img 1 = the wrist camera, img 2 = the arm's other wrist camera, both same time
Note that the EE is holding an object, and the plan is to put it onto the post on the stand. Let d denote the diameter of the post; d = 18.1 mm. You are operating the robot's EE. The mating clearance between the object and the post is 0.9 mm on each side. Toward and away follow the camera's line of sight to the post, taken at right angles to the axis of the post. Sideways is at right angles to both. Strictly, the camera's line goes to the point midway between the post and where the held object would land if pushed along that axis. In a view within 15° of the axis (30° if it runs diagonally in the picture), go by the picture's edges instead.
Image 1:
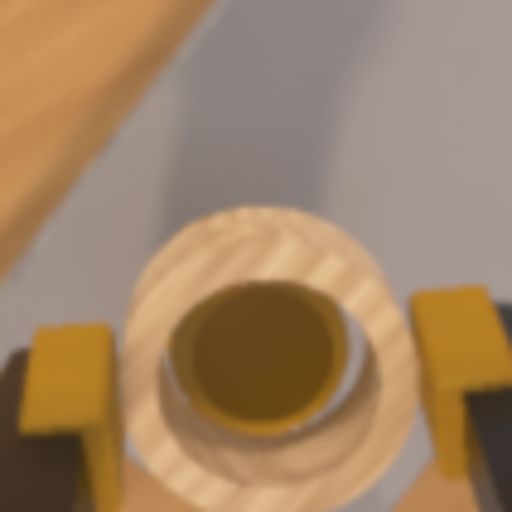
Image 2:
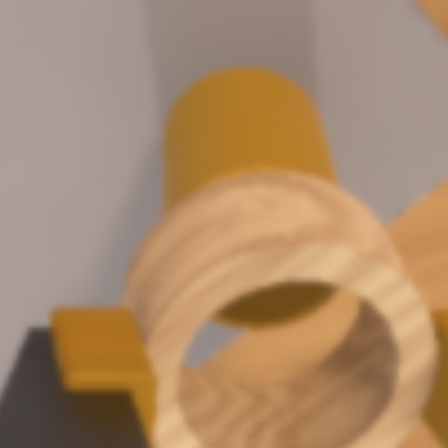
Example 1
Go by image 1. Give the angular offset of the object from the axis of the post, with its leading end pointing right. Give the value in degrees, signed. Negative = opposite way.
+6
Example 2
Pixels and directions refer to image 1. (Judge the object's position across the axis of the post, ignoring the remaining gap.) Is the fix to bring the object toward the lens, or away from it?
Away from the lens, 2 mm.
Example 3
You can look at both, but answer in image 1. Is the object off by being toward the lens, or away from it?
Toward the lens, 2 mm.
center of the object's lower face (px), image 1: (263, 339)
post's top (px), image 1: (263, 356)
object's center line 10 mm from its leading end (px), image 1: (267, 372)
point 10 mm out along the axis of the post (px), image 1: (279, 386)
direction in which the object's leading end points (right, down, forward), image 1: [-0.16, -0.03, 0.99]
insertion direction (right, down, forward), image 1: [-0.27, -0.01, 0.96]
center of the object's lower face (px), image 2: (260, 297)
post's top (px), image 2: (261, 261)
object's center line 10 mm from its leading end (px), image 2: (281, 354)
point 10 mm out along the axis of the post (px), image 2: (269, 316)
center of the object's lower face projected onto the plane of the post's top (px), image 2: (259, 283)
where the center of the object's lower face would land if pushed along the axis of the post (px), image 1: (259, 332)
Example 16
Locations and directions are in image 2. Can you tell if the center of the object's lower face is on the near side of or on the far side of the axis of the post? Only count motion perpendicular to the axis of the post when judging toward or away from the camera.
far side
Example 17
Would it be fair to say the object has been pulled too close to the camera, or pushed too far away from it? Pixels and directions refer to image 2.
pushed
